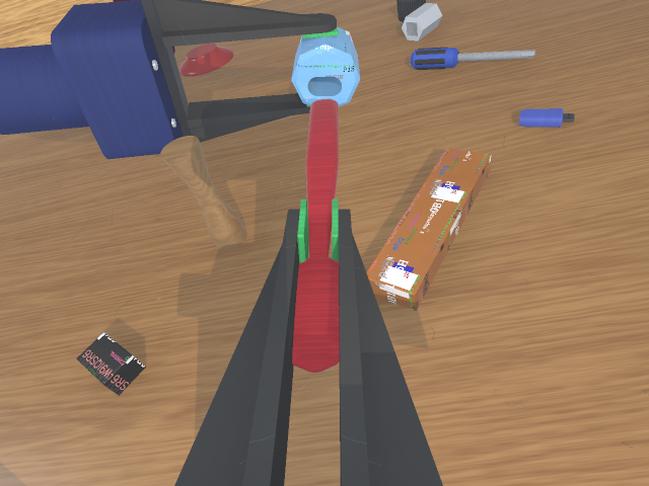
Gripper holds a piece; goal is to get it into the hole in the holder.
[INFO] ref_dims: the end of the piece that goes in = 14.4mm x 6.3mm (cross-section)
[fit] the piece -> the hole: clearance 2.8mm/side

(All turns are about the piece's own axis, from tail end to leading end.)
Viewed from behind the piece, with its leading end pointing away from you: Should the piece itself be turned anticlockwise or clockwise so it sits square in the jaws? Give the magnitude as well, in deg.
clockwise, 5 degrees

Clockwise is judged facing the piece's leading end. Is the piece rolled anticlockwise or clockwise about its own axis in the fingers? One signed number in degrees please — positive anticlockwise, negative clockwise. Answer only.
-5
